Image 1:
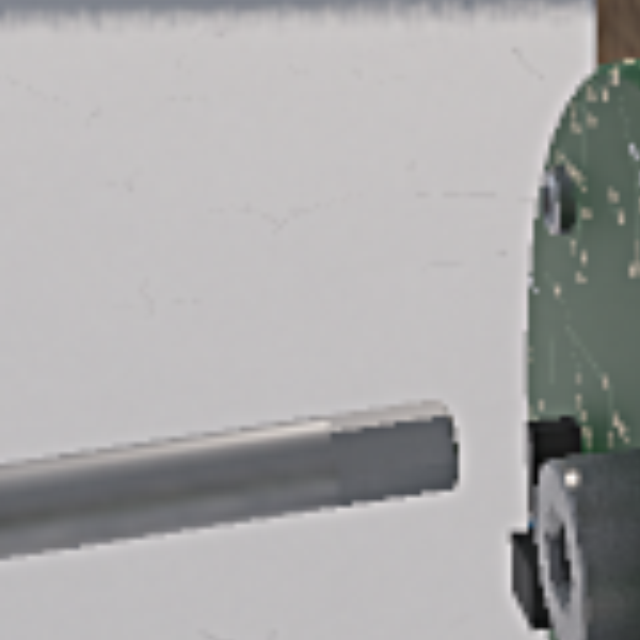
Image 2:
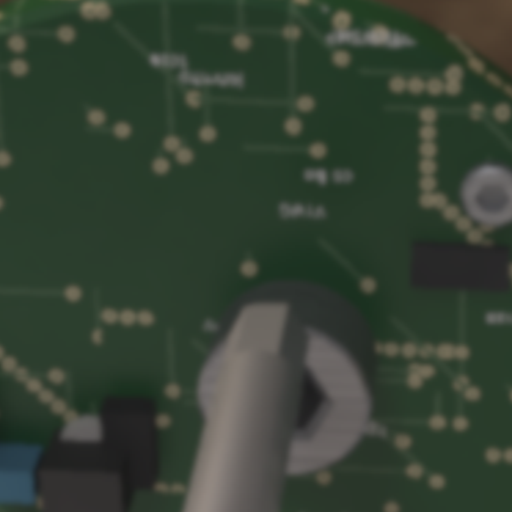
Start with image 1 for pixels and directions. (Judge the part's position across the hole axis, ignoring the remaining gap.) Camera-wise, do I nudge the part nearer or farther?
farther

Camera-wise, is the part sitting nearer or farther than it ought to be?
nearer

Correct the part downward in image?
Yes

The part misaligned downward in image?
No
